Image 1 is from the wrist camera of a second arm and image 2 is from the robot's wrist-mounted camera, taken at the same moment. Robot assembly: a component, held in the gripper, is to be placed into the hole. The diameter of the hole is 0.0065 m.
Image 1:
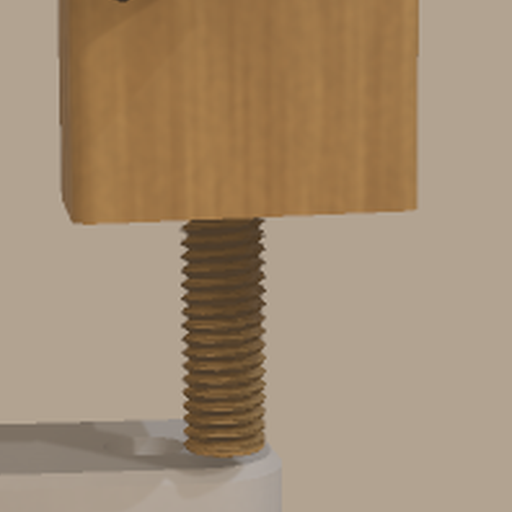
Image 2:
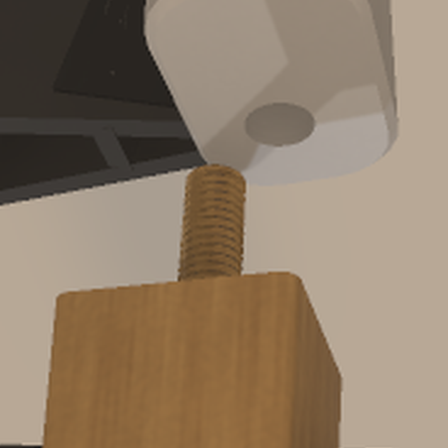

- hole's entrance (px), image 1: (144, 445)
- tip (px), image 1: (224, 447)
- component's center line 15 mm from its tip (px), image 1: (222, 236)
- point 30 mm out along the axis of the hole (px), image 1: (141, 39)
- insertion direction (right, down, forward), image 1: [0.02, 0.97, 0.24]
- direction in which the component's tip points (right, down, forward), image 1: [0.04, 0.96, 0.27]
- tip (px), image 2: (216, 181)
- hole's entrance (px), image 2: (279, 125)
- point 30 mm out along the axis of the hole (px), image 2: (282, 430)
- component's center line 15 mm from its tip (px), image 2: (207, 319)
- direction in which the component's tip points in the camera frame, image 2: [0.06, -0.90, 0.44]
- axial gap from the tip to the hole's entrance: 1 mm
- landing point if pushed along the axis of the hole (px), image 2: (216, 168)
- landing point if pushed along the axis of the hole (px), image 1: (224, 467)
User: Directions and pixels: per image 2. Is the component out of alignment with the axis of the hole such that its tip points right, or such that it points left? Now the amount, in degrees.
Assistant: 2° right
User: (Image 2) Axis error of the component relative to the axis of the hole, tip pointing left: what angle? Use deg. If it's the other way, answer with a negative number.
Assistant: -2
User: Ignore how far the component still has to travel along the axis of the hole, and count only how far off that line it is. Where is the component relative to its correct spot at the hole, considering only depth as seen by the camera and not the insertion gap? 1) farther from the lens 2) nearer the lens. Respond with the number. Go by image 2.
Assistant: 1
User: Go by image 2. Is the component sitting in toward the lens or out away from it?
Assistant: out
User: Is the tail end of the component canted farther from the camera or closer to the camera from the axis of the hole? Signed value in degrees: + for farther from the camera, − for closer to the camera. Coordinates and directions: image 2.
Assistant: -1
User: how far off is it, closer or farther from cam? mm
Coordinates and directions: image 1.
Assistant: closer, 7 mm
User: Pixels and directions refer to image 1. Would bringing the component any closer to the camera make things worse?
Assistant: Yes
